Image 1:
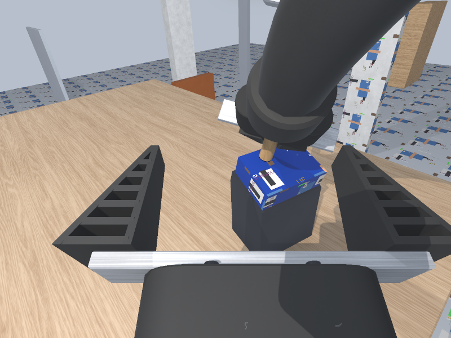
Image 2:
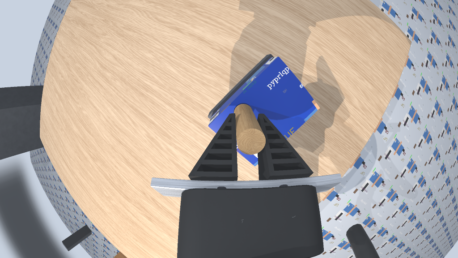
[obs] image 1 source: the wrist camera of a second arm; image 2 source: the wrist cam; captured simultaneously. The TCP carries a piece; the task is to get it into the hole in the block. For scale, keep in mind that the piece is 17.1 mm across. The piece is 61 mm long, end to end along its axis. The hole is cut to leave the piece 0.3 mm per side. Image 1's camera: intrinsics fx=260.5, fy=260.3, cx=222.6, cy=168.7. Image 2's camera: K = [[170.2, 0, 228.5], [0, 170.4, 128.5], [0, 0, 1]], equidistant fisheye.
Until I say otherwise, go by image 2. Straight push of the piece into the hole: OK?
Yes. It's lined up and straight, so push it straight in.
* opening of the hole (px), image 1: [265, 156]
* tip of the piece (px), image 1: [265, 156]
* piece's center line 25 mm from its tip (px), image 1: [270, 142]
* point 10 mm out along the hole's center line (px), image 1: [267, 151]
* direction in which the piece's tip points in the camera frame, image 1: [-0.10, 0.65, 0.76]
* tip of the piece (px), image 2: [243, 112]
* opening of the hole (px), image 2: [243, 112]
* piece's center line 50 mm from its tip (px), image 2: [249, 134]
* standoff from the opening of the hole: 1 mm
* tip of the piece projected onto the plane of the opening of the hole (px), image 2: [243, 112]
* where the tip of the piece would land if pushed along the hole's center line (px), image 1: [265, 157]
